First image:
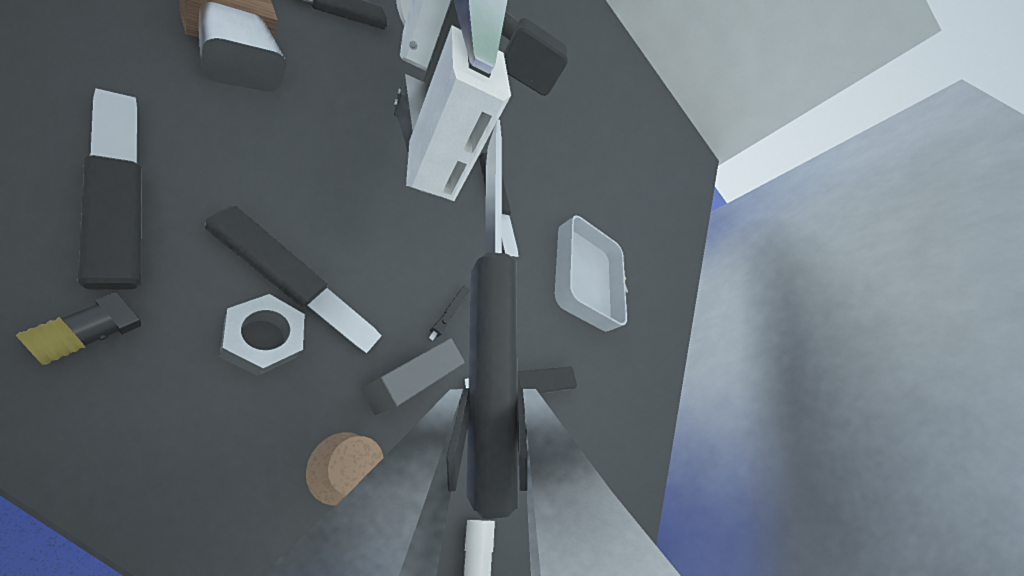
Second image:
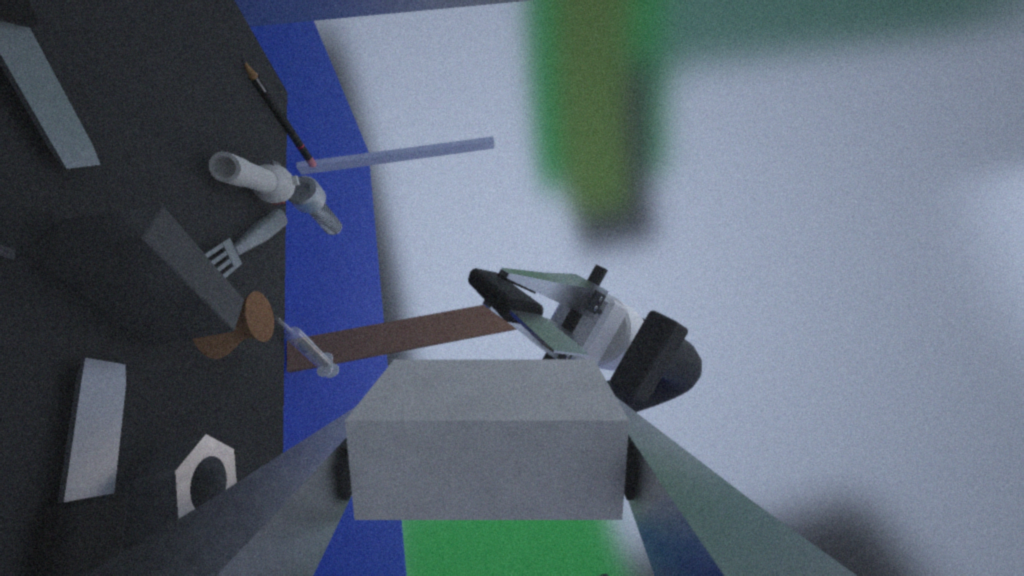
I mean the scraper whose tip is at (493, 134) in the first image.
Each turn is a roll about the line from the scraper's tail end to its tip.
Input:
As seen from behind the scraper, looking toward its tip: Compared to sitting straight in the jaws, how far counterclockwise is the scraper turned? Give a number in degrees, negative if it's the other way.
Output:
-14

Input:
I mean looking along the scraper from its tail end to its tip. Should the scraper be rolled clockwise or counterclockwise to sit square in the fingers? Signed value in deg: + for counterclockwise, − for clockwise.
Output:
14
